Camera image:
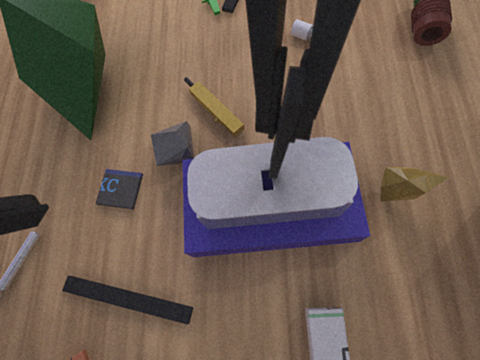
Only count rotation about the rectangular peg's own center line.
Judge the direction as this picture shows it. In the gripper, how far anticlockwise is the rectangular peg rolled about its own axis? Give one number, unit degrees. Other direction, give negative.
8
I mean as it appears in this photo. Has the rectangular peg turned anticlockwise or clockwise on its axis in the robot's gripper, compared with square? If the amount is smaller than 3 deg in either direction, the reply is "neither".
anticlockwise
